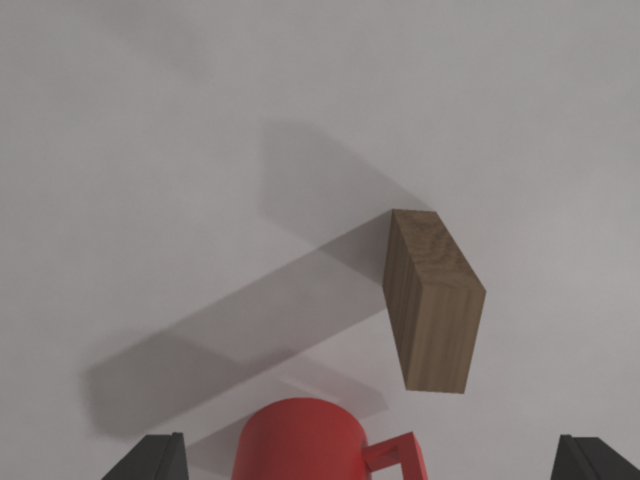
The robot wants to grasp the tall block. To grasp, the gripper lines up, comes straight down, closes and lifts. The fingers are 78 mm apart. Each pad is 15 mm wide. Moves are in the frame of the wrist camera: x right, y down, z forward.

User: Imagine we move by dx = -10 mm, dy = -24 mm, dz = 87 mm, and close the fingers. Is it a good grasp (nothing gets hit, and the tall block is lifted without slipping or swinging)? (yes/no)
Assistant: no

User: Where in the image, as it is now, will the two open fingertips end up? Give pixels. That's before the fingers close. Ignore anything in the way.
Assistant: (219, 298) and (422, 298)

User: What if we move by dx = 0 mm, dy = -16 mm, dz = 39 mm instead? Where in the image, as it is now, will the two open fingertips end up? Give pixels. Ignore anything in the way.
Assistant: (222, 343) and (490, 344)

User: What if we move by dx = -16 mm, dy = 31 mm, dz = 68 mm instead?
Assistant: (192, 462) and (417, 464)

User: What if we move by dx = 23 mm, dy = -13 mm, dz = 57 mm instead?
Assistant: (304, 342) and (544, 343)
